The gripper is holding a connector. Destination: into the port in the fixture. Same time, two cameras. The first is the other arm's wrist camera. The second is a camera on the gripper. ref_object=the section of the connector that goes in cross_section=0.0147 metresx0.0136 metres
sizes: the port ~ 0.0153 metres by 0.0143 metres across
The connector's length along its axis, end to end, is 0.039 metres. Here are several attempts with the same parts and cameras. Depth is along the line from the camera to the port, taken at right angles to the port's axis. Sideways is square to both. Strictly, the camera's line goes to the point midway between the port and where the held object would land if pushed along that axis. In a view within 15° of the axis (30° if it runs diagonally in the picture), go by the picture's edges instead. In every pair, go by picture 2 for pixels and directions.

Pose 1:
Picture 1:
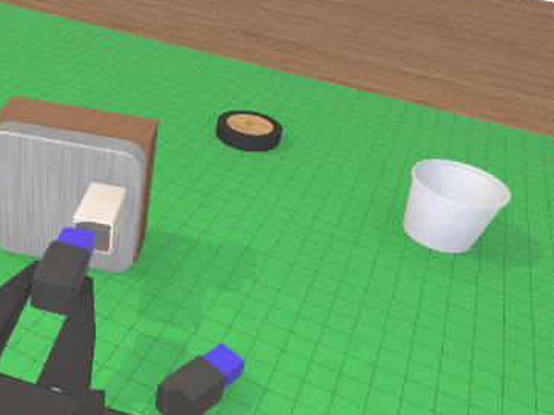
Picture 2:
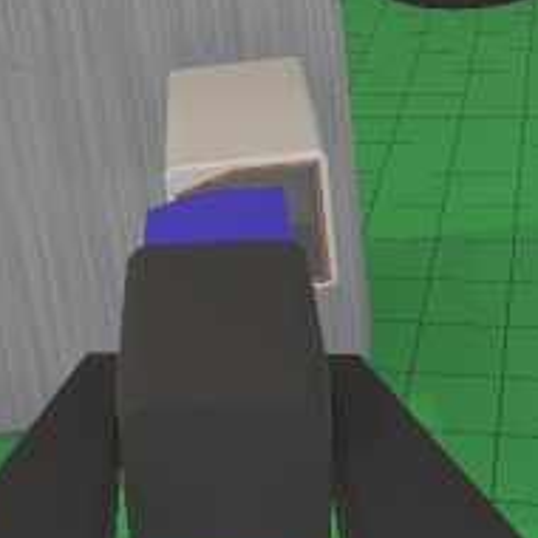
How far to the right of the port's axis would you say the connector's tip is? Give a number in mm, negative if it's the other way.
-4.2

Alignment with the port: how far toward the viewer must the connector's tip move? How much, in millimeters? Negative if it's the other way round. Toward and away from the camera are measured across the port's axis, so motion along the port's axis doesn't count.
-3.4

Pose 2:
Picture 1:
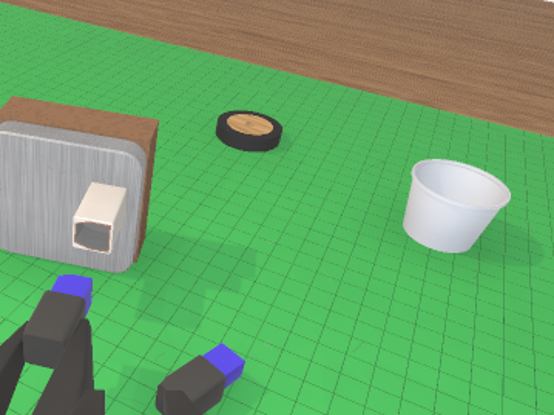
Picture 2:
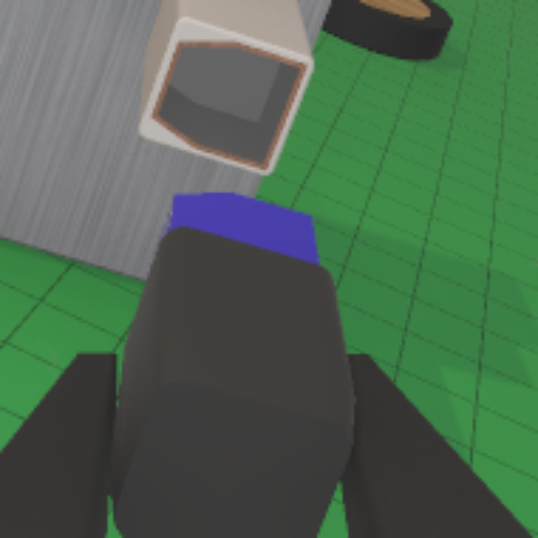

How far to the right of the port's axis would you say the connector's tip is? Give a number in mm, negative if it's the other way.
-1.1

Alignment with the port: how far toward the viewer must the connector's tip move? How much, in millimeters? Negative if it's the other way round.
5.2

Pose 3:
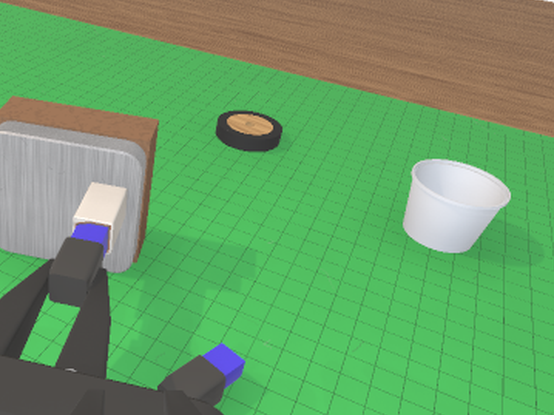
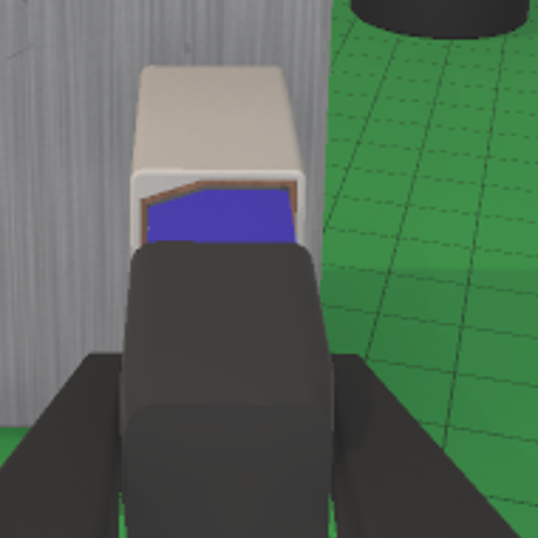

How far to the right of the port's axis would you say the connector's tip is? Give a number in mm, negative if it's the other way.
0.0

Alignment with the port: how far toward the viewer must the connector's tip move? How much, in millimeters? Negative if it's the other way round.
0.0

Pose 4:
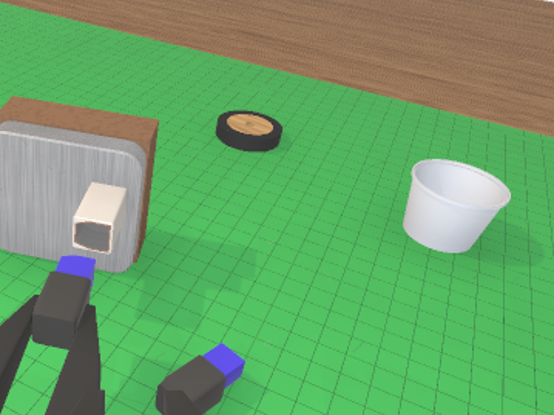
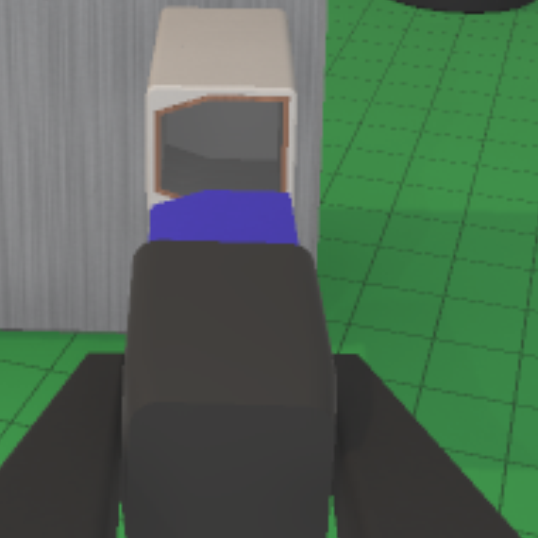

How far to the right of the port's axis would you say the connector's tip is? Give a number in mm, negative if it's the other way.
0.0

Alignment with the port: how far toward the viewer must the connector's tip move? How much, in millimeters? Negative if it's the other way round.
0.1

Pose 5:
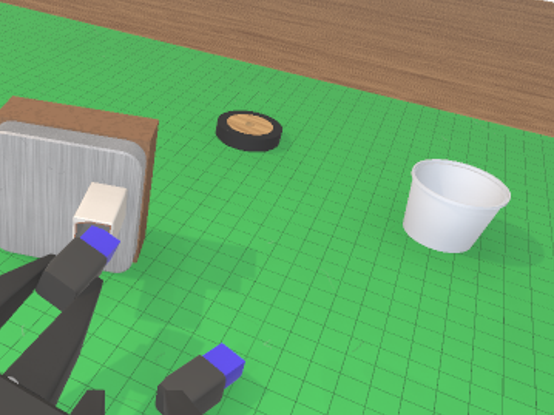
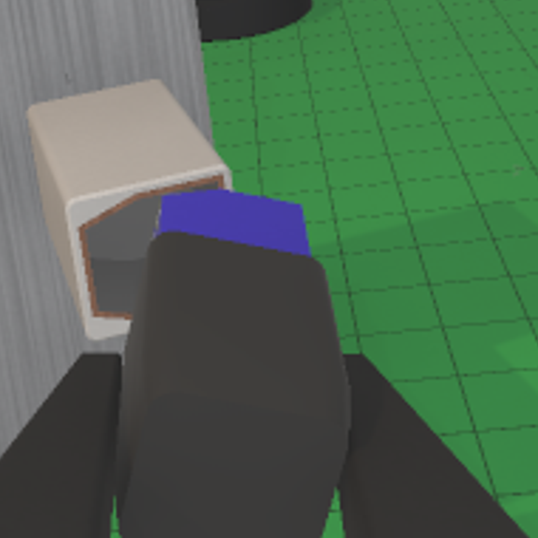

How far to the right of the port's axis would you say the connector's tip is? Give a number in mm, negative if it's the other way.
6.2
